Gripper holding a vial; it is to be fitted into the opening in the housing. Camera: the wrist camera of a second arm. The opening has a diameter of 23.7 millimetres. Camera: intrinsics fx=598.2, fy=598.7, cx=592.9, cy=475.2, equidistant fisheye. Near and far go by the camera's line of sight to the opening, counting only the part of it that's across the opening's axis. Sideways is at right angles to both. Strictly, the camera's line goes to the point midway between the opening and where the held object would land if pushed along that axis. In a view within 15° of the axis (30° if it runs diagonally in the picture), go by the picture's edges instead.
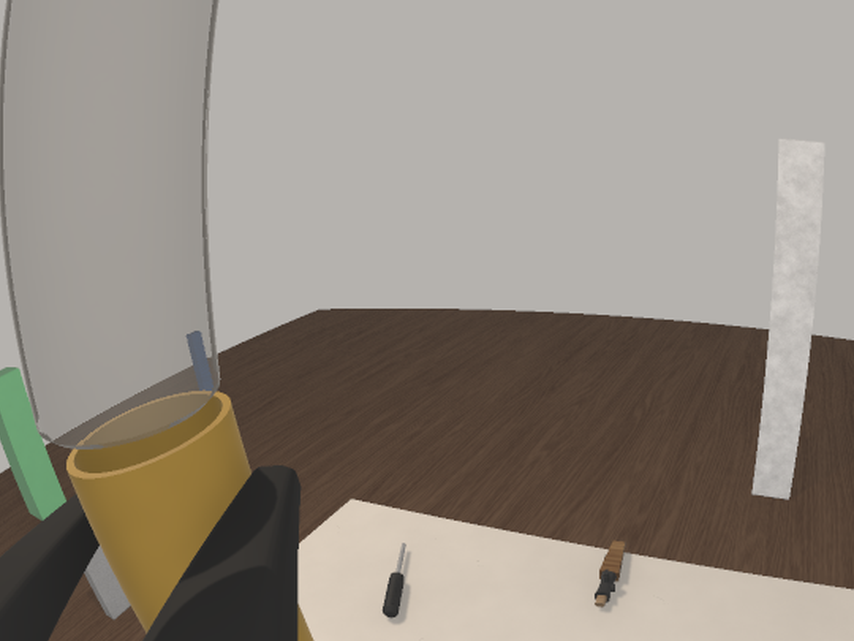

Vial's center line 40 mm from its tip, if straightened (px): (68, 52)
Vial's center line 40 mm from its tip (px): (108, 36)

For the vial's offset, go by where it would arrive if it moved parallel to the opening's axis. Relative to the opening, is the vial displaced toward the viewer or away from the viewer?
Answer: Toward the viewer
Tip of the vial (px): (128, 405)
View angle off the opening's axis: 72°
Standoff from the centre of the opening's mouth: 8.1 mm
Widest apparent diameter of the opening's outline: 160 px
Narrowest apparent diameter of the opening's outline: 51 px
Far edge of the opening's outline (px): (139, 408)

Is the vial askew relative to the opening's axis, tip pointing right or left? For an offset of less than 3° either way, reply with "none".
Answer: Left

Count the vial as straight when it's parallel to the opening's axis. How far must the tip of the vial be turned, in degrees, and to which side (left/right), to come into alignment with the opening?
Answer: 6 degrees, right
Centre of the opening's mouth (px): (146, 429)
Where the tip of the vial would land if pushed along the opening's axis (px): (150, 468)
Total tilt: 8°
